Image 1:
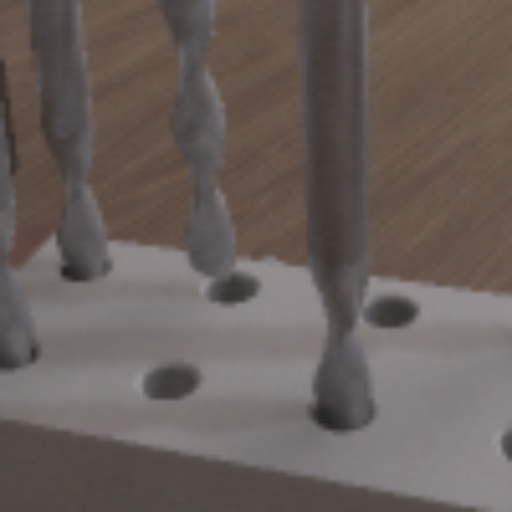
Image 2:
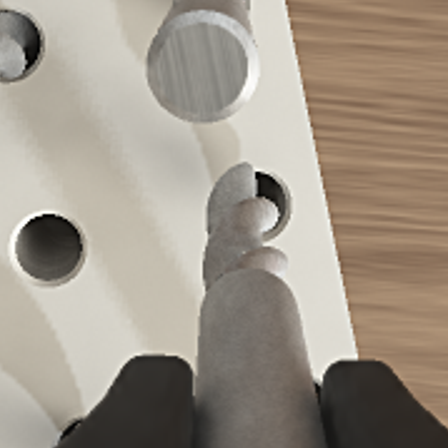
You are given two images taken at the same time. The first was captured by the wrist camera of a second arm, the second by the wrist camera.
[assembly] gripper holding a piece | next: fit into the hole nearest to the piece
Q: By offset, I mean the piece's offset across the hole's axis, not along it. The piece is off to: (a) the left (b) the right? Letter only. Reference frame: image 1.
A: a
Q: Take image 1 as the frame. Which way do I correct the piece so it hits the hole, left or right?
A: right
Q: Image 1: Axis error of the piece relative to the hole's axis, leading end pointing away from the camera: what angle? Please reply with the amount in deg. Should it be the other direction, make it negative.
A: -1
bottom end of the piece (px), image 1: [212, 270]
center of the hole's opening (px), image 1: [230, 287]
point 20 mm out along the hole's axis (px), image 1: [225, 211]
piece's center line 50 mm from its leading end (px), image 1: [193, 67]
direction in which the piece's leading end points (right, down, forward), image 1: [0.07, 0.90, 0.43]
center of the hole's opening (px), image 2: [253, 205]
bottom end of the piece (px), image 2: [240, 195]
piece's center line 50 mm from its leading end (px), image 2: [246, 276]
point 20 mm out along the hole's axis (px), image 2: [256, 236]
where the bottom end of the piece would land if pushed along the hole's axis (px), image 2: [240, 188]
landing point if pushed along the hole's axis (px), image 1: [213, 289]
